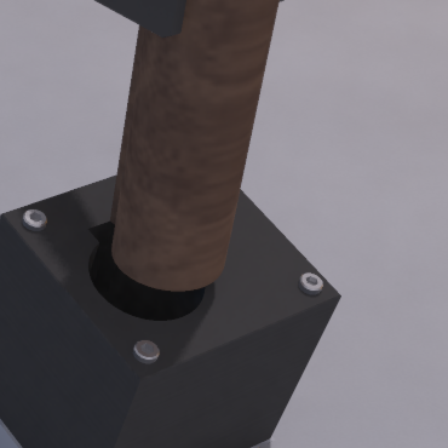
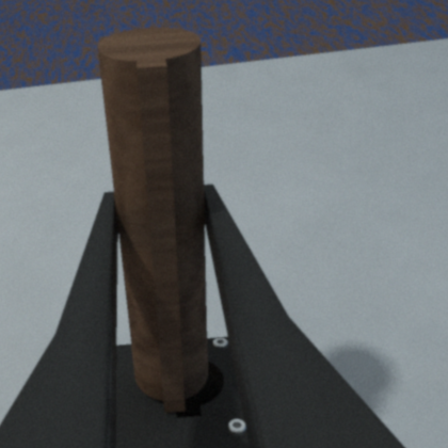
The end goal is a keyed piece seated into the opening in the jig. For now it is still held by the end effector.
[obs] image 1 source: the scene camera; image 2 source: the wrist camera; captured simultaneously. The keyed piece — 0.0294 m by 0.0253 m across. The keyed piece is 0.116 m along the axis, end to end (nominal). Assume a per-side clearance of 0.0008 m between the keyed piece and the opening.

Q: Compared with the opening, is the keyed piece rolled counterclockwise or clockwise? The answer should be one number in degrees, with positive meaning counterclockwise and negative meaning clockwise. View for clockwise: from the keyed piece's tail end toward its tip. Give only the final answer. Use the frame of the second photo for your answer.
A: 1
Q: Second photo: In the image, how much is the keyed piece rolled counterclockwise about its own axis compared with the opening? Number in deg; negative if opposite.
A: 1
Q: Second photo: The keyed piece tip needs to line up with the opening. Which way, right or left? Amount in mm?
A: 4.6 mm right
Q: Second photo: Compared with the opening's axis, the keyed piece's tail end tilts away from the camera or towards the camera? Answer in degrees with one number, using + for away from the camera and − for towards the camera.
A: -10
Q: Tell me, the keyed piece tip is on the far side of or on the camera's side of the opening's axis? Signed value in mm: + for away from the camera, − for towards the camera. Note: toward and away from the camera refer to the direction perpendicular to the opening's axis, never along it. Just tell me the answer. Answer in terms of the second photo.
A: -0.1
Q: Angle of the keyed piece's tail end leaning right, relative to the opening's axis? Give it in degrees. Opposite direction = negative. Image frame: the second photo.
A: 1
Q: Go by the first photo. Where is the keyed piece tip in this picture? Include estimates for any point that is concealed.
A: (168, 255)
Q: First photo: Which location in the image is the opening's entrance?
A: (146, 275)
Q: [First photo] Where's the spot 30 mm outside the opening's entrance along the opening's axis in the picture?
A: (183, 178)
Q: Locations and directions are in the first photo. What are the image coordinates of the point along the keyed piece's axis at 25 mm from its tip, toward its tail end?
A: (184, 162)
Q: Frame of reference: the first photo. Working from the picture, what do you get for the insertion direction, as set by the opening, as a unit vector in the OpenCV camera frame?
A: [-0.21, 0.66, 0.72]
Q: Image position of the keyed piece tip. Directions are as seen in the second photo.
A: (171, 371)
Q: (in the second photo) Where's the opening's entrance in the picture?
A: (185, 380)
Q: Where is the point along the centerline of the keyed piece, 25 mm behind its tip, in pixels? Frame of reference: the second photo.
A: (167, 317)
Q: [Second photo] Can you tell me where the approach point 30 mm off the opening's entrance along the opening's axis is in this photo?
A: (179, 306)
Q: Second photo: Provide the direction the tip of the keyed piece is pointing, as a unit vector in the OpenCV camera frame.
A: [0.06, 0.85, 0.52]
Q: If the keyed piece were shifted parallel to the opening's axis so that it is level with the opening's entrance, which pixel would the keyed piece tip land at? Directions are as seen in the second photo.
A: (172, 381)
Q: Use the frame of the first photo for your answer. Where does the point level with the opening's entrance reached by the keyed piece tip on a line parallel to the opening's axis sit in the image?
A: (162, 269)
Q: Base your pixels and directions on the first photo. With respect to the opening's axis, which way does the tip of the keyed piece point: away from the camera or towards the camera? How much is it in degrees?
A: 6° towards
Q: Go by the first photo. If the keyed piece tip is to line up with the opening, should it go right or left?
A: left
